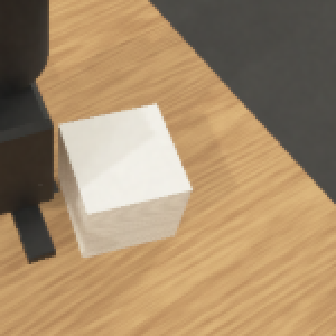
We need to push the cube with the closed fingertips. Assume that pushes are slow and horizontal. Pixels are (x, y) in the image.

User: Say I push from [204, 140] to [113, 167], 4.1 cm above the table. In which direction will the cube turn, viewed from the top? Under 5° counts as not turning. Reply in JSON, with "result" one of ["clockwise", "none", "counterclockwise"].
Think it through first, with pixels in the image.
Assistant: In the image, it goes mostly left.
The center of mass is at [119, 182]. Projected to the push's height, it's at [122, 164].
The push's line passes through the center of mass.
Pushing left, through the center of mass, slides it with almost no turn.
Answer: {"result": "none"}
